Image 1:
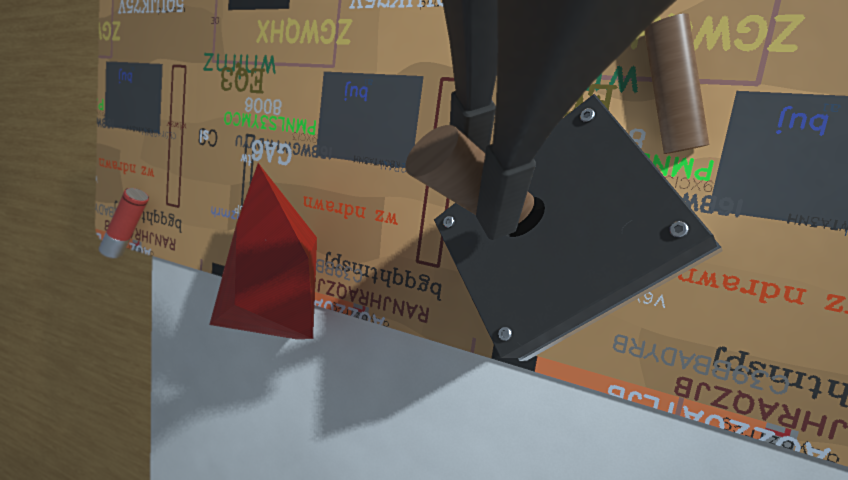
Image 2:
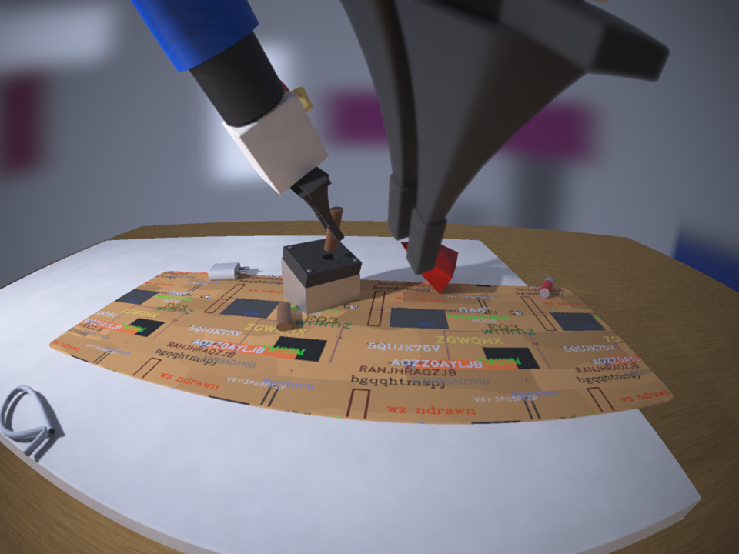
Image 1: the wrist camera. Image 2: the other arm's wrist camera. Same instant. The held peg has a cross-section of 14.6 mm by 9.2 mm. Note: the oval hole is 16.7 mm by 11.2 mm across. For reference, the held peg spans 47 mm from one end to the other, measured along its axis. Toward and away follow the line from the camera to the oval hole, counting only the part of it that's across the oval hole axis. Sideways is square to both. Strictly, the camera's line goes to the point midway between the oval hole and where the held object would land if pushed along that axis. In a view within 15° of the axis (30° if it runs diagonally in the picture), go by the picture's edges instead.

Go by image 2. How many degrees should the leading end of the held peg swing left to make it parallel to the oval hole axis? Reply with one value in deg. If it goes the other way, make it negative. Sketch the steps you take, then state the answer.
Leading end at [330, 248]
30 mm back along its center line: [334, 223]
If it were straight, that would be at [335, 223]
The difference has a component of 1.1 px left
At about 1.0 px/mm, that's 1.1 / 1.0 = 1.1 mm
Its rear end leans asin(1.1 / 30) = 2° that way, so its leading end points right
Final answer: 2
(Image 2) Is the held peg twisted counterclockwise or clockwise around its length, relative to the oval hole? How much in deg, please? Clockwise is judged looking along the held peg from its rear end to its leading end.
counterclockwise, 1°
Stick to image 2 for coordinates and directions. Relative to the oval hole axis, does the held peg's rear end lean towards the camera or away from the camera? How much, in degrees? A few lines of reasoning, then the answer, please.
If it were straight, the held peg would be seen about 58° from end-on
It's seen about 57° from end-on
Its rear end leans 58 - 57 = 1° towards the camera, so its leading end points away from the camera
Final answer: towards, 1°
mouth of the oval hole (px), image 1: [521, 216]
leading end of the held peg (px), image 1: [512, 210]
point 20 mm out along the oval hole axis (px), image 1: [493, 200]
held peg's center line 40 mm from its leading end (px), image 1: [446, 162]
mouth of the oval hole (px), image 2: [330, 256]
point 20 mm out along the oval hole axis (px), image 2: [333, 240]
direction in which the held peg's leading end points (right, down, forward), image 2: [-0.19, 0.78, 0.60]
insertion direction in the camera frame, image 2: [-0.22, 0.79, 0.57]
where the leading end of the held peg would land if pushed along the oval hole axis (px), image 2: [329, 256]
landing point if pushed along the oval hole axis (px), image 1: [525, 218]
